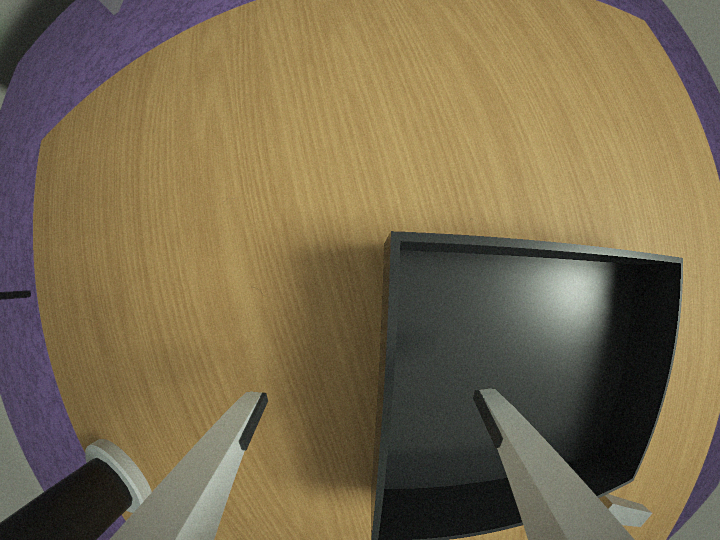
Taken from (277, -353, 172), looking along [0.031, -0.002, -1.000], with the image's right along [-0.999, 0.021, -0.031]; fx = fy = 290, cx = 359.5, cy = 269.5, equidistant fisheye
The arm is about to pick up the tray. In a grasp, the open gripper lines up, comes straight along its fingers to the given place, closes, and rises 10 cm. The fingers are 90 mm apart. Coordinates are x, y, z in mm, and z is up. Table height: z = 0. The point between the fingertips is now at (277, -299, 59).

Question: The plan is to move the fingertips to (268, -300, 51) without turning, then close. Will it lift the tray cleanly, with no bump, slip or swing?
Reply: No.

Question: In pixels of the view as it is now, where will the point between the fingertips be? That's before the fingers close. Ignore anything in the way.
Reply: (389, 389)

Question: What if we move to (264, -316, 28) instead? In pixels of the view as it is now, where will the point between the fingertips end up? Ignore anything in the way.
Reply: (396, 342)

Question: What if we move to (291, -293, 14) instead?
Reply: (346, 376)

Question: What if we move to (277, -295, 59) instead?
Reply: (370, 407)

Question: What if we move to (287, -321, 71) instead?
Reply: (343, 360)

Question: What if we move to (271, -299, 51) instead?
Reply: (384, 391)

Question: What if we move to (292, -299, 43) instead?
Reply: (339, 386)

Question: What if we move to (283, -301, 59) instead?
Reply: (355, 396)
